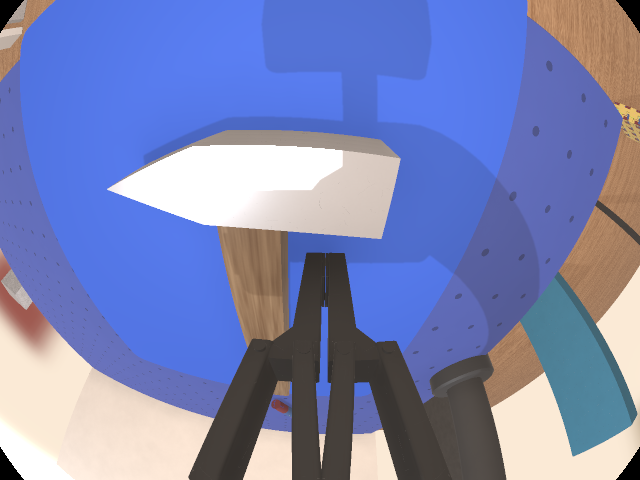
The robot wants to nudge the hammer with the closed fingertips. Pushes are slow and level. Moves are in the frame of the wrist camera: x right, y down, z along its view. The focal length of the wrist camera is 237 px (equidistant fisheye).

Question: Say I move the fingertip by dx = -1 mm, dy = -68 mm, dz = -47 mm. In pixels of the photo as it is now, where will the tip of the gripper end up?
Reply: [324, 99]

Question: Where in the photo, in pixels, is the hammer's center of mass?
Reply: [259, 203]

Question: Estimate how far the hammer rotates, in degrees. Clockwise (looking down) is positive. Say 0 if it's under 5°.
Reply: -43

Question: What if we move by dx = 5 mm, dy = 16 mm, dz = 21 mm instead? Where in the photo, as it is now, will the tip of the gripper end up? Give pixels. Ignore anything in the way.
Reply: [332, 290]
